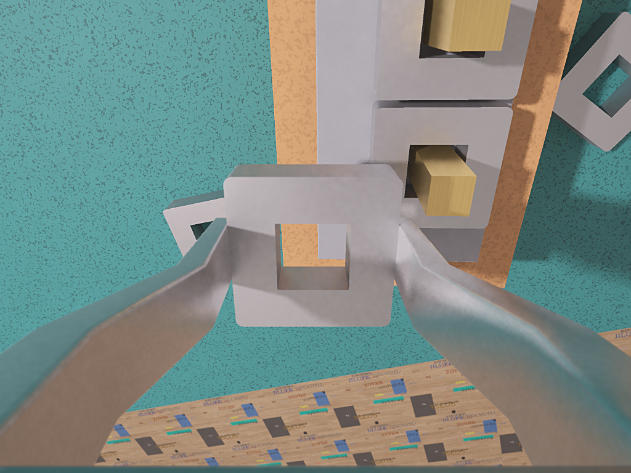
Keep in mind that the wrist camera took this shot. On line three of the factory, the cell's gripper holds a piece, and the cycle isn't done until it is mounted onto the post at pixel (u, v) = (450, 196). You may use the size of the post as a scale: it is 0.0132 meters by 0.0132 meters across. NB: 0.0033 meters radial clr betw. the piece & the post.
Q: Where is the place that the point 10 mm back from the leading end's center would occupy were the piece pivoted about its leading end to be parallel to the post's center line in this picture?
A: (311, 254)
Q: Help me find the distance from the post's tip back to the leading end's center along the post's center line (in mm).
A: 9.9 mm
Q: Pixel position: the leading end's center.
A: (313, 237)
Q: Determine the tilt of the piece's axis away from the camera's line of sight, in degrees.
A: 23.7 degrees
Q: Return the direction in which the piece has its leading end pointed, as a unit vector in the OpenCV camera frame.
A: [0.00, -0.39, 0.92]
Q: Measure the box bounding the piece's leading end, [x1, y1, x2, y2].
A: [233, 163, 393, 300]
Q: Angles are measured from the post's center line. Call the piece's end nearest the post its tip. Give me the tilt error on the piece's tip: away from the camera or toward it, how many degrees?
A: Away from the camera, 4.3°
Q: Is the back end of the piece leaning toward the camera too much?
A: Yes
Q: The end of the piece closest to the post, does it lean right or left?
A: It leans left.
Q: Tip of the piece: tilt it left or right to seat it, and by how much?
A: Right by 4.7°
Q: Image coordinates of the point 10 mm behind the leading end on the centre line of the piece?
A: (313, 251)
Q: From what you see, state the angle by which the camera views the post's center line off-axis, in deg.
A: 27.7 degrees
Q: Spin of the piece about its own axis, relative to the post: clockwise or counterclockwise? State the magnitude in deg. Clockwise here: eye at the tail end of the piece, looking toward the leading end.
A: clockwise, 0.7 degrees
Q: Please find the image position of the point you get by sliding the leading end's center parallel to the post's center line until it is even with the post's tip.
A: (314, 222)
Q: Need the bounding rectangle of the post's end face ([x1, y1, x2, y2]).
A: [426, 176, 476, 216]
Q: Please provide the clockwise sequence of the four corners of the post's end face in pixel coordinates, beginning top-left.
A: (431, 176), (476, 176), (468, 216), (426, 215)
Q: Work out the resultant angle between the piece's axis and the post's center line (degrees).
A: 6.4 degrees
